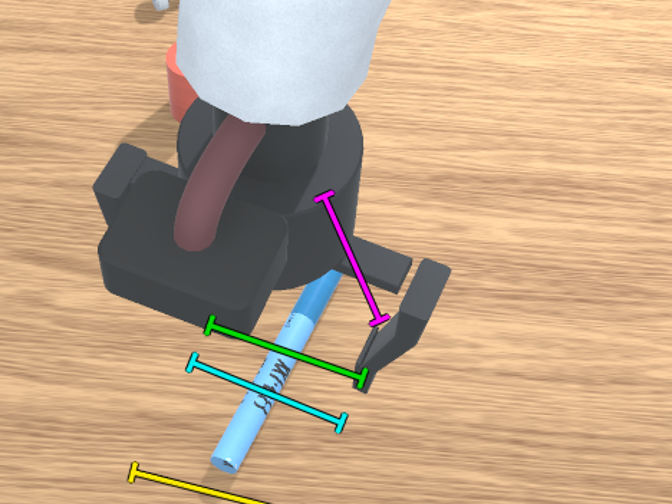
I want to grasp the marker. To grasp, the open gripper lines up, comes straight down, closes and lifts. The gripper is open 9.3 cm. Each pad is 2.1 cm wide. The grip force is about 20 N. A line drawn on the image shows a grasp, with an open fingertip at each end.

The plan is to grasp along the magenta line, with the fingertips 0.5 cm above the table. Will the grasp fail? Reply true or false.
true
